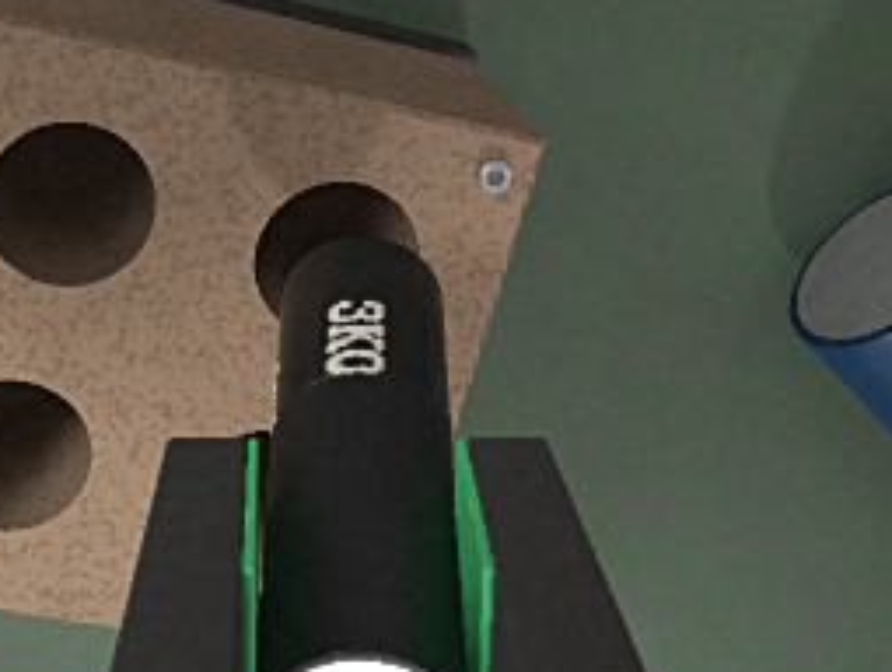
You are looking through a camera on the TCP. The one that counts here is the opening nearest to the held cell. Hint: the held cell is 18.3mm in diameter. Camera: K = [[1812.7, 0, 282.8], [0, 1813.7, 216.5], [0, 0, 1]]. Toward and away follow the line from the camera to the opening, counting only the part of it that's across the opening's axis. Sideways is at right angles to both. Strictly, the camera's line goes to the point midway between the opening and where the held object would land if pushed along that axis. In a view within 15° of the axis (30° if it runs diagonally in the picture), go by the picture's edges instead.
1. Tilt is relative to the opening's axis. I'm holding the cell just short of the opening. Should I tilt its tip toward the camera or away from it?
Away from the camera.
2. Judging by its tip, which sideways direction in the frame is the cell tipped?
Right
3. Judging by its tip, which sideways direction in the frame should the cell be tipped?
Left
